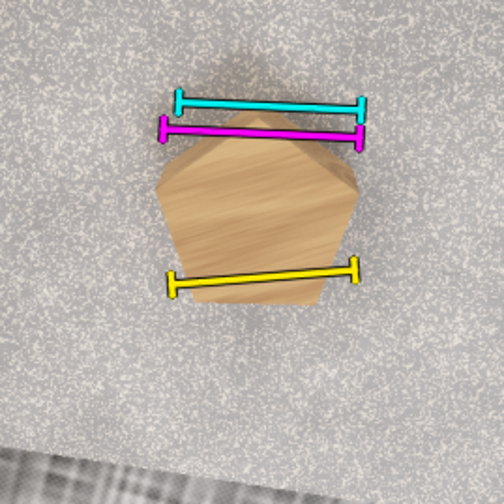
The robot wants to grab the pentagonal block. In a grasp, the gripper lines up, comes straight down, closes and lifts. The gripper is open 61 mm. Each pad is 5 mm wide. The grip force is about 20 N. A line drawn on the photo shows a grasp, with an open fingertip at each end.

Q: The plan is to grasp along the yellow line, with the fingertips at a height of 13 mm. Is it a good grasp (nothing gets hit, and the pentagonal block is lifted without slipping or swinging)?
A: Yes.
